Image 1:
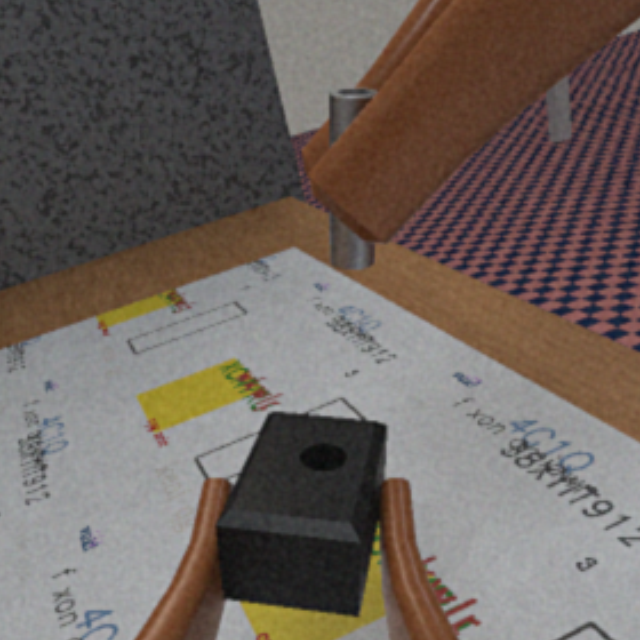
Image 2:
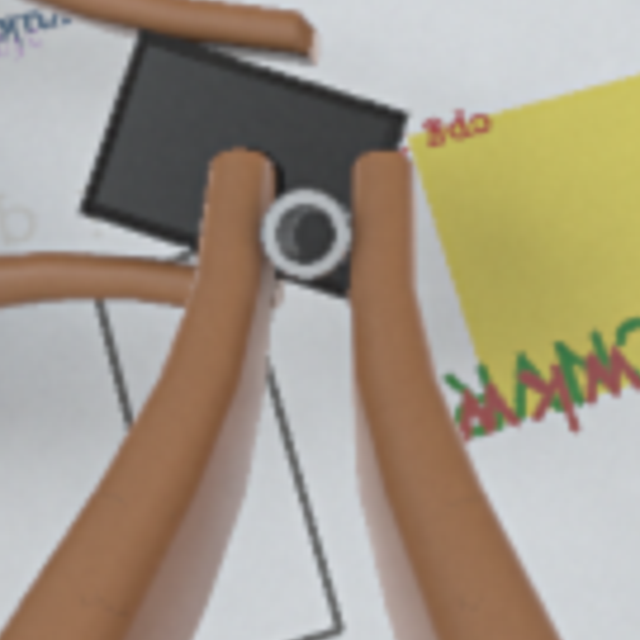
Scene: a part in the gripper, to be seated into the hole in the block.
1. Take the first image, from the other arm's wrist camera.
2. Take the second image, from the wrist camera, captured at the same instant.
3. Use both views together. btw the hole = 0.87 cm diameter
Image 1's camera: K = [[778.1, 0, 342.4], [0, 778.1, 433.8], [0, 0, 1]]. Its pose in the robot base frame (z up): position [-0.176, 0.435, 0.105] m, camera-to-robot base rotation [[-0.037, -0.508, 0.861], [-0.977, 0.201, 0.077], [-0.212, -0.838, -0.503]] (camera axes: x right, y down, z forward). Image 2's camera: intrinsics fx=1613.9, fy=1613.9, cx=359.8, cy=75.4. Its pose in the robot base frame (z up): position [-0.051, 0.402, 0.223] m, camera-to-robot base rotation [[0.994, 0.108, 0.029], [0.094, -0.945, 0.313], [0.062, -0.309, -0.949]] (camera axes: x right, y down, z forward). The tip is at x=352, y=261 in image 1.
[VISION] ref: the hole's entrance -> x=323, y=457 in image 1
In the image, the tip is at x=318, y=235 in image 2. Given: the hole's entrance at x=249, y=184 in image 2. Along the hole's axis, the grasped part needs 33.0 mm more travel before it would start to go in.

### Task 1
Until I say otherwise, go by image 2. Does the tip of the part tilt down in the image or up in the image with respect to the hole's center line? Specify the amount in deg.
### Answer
0°

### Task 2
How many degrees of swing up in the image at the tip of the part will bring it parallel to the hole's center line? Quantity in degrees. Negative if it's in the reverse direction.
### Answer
0

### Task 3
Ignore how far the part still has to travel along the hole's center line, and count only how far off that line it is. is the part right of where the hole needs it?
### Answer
yes

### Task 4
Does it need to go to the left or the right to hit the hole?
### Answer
left

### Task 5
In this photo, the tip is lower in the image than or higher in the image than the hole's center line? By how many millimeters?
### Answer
lower, 6 mm

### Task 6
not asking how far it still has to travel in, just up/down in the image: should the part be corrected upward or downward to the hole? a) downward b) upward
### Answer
b

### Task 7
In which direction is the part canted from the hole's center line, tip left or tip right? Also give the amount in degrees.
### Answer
0°
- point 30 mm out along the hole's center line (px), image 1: x=321, y=304
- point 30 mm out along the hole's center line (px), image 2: x=225, y=174
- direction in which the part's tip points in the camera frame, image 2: [0.02, 0.10, 0.99]
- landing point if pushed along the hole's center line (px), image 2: x=330, y=236
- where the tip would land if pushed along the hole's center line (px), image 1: x=349, y=425
